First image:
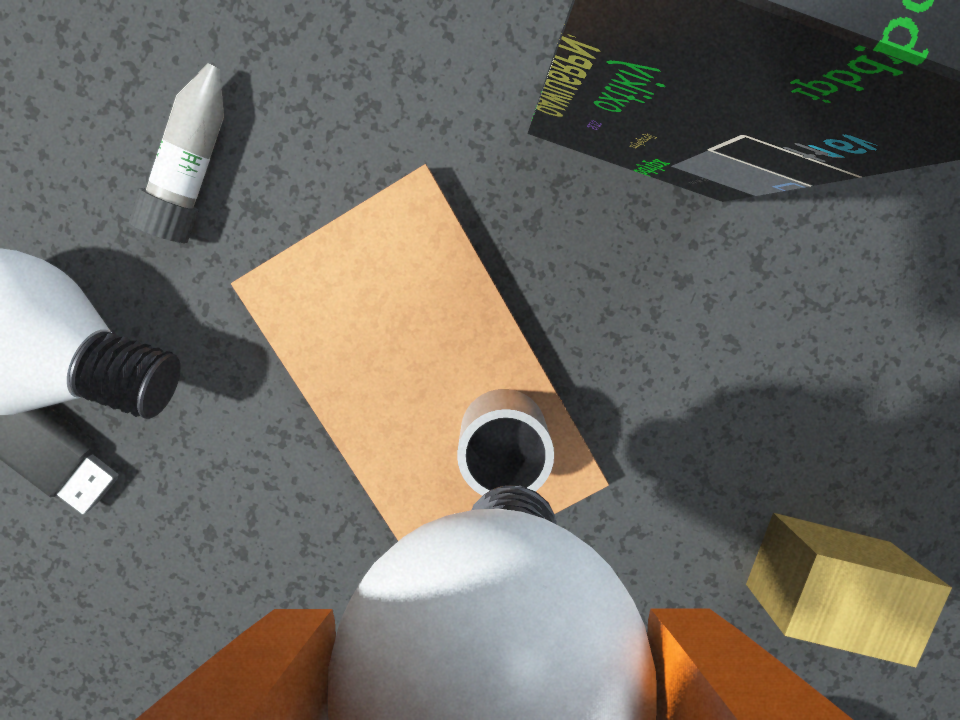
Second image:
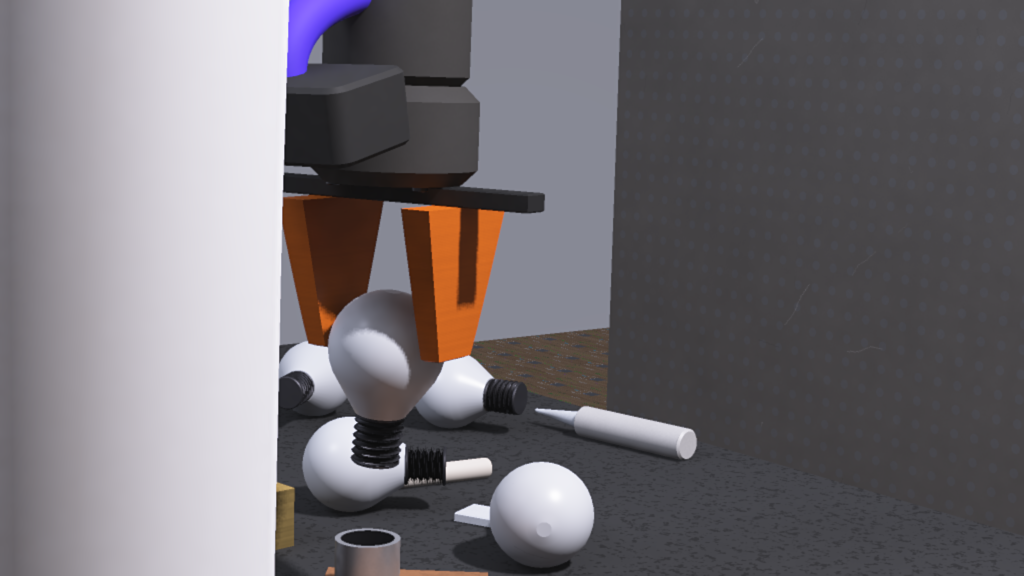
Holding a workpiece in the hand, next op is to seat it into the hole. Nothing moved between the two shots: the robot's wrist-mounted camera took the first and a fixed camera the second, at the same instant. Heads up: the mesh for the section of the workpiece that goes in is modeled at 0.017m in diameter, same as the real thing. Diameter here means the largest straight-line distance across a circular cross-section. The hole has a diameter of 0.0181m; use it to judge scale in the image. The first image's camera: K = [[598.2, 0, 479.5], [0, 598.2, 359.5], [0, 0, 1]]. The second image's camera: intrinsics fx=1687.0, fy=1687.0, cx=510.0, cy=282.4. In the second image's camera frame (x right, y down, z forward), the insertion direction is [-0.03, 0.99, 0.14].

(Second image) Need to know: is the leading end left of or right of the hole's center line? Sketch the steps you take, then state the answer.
Leading end at x=375, y=461, hole at x=367, y=537
Gap along the axis ≈ 25.2 mm
Pushed straight in, it lands at x=373, y=534
Its miss has a component of 6.0 px right
Scale that way ≈ 2.99 px/mm
Offset = 6.0 / 2.99 = 2.0 mm
=> right

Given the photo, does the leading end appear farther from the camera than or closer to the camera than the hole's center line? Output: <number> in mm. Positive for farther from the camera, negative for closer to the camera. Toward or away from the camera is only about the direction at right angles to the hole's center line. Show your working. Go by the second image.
The second image: leading end at x=375, y=461, hole at x=367, y=537
The first image: leading end at x=512, y=525, hole at x=505, y=456
Let g be the gap along the axis, d the offset away from the second image's camera, and s the offset to the right in the second image
s ≈ 2.0 mm
In the second image it looks 25.3 mm out along the axis: 0.96 g + 0.29 d = 25.3
In the first image it looks 12.9 mm out along the axis: 0.35 g + 0.81 d + 0.48 s = 12.9
Solving: g = 25.2 mm, d = 3.9 mm
=> 3.9

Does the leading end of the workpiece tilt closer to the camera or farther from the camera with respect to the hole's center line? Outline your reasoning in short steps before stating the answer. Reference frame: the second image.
If it were straight, the workpiece would be seen about 76° from end-on
It's seen about 72° from end-on
Its back end leans 76 - 72 = 4° closer to the camera, so its leading end points farther from the camera
=> farther
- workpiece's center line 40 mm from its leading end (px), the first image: x=490, y=676
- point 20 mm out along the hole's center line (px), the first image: x=508, y=492
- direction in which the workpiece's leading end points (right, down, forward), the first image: [0.12, -0.19, 0.98]
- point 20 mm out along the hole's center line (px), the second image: x=368, y=479
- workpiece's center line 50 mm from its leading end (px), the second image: x=390, y=317
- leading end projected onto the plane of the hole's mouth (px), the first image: x=508, y=474

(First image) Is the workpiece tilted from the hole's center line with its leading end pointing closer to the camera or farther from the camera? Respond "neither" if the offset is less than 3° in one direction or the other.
neither

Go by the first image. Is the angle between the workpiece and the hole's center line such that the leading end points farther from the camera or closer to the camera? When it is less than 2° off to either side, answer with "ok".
ok
